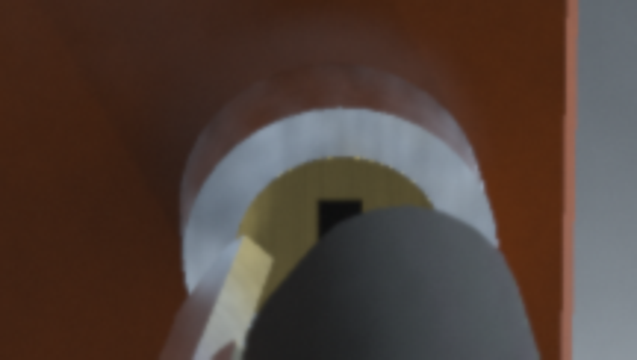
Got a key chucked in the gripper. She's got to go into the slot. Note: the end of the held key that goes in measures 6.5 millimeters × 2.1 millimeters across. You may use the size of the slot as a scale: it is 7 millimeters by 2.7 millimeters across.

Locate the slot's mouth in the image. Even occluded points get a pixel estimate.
[340, 254]
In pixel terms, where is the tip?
[230, 270]
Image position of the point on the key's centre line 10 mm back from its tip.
[205, 332]
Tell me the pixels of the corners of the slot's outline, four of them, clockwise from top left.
[316, 199], [363, 198], [363, 308], [317, 309]
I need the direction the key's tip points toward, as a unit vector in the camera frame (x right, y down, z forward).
[0.19, -0.08, 0.98]
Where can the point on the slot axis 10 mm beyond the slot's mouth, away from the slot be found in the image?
[356, 339]
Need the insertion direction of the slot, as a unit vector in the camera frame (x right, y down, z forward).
[0.00, -0.22, 0.98]
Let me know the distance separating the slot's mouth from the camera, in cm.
16.4 cm
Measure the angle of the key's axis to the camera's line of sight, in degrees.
21
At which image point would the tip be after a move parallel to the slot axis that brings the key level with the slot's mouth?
[229, 256]
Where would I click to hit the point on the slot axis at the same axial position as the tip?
[342, 267]
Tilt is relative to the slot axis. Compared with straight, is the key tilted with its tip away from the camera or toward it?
It's tilted with its tip away from the camera.
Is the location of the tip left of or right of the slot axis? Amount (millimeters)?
6 mm left
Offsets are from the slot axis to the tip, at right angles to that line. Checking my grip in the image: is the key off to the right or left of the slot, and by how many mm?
Left, 6 mm
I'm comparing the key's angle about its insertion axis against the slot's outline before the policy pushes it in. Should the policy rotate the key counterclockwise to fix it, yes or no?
Yes.
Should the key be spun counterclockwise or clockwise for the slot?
Counterclockwise
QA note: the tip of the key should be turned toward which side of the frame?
Left
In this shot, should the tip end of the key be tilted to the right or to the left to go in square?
It should be tilted to the left.
